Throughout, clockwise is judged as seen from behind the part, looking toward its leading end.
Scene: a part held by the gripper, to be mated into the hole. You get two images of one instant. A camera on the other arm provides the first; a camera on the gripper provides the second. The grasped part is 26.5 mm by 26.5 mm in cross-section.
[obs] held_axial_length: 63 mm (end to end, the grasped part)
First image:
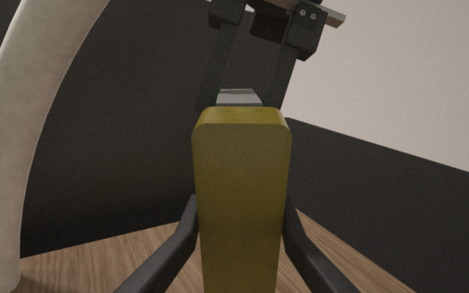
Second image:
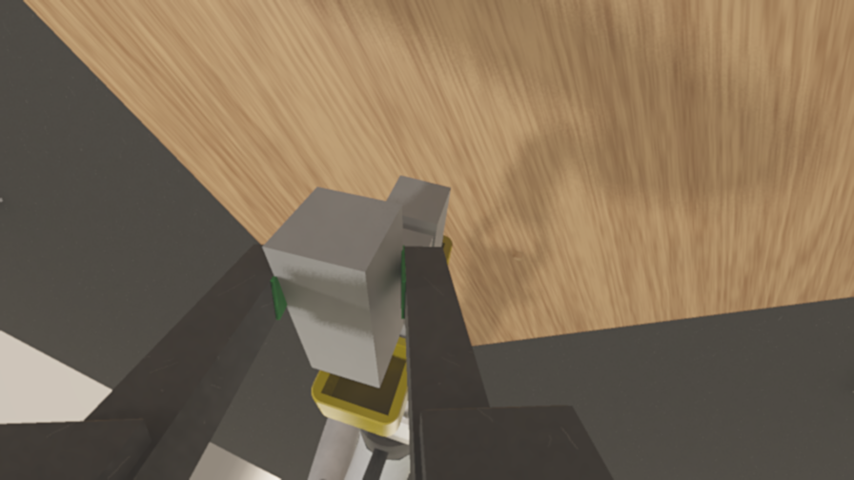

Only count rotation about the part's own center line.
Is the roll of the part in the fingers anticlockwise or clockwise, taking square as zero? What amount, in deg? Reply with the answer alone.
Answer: Clockwise, 19°
